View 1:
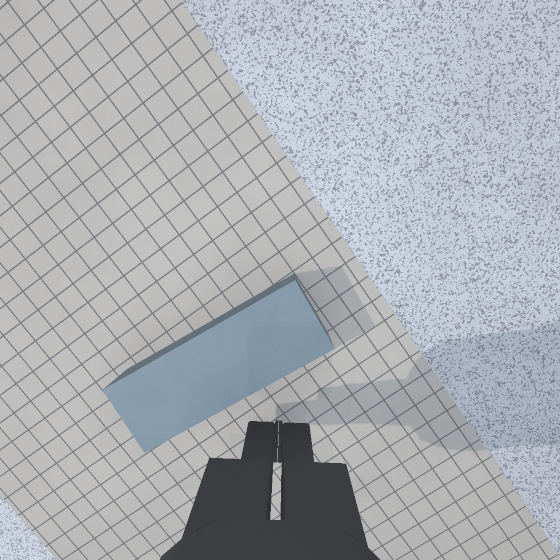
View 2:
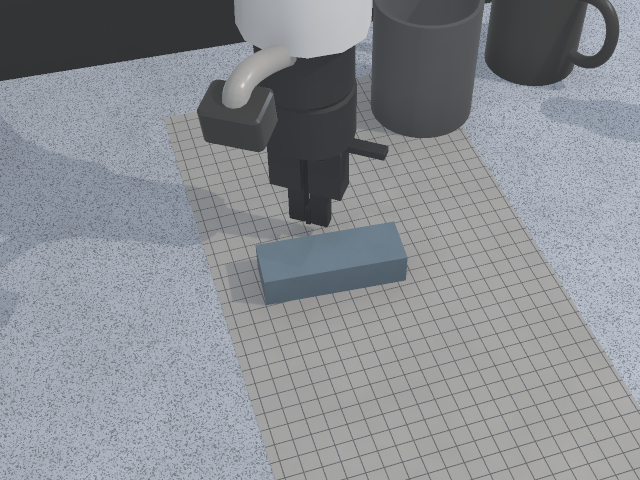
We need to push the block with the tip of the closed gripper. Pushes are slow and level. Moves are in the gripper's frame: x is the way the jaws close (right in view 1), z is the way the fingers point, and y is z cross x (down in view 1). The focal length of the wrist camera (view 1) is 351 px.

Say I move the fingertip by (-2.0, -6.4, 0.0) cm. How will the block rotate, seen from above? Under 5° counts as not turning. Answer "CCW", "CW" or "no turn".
CCW

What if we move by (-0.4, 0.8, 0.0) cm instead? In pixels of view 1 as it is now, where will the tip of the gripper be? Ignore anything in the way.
(268, 445)

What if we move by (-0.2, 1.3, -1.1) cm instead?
(272, 470)
